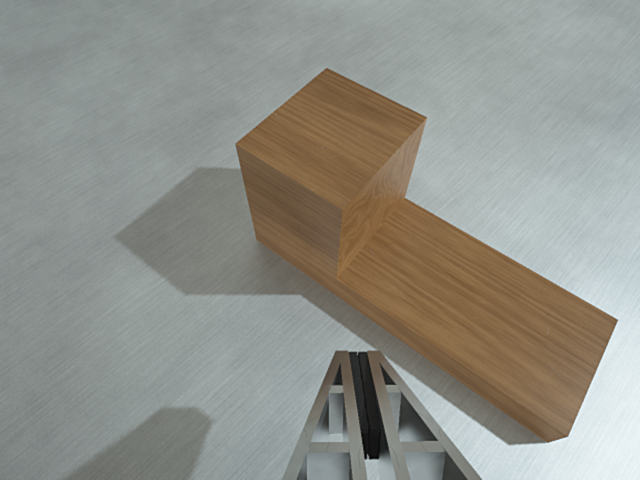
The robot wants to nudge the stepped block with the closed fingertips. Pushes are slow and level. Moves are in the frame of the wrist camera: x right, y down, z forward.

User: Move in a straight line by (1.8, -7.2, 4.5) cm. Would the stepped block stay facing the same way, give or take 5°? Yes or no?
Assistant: Yes
